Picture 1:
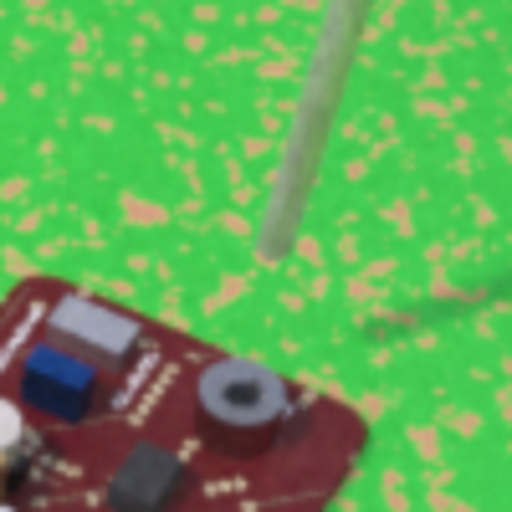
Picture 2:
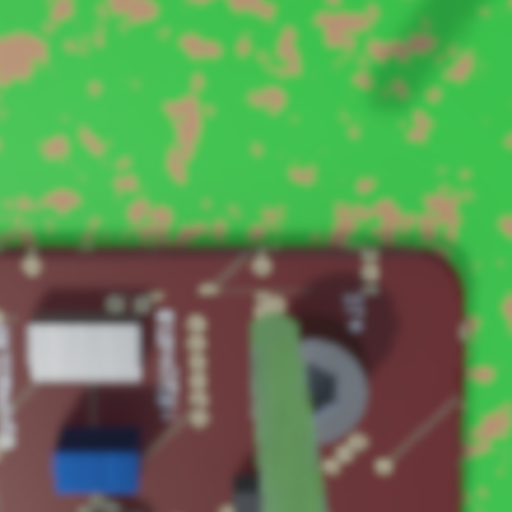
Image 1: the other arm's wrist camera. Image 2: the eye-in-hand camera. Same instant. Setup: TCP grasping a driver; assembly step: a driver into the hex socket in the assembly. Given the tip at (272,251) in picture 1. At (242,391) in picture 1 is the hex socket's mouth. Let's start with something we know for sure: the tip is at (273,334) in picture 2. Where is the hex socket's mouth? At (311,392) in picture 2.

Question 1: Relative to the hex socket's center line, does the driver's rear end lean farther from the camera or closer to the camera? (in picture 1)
Farther
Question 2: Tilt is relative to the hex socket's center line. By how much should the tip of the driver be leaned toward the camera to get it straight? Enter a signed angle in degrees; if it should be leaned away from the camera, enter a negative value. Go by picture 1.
-4°
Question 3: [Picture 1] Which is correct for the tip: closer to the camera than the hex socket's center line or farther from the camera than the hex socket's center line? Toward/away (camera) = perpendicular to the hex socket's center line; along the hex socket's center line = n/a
Farther
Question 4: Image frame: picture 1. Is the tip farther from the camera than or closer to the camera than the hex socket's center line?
Farther
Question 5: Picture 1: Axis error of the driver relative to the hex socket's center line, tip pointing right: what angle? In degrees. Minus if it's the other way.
-5
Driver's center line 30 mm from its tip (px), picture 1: (341,31)
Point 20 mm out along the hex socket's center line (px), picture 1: (266,261)
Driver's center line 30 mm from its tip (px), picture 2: (288,454)
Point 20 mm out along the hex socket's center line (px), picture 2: (306,491)
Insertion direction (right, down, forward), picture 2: [0.00, -0.51, 0.86]
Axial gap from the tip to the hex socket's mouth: 11.6 mm
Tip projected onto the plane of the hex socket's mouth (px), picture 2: (277,282)
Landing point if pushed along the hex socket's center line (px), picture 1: (258,325)
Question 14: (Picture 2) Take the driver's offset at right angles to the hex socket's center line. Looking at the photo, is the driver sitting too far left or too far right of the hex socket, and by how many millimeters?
Too far left, 3.3 mm
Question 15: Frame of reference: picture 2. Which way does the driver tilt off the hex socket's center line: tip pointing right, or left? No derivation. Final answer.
Left
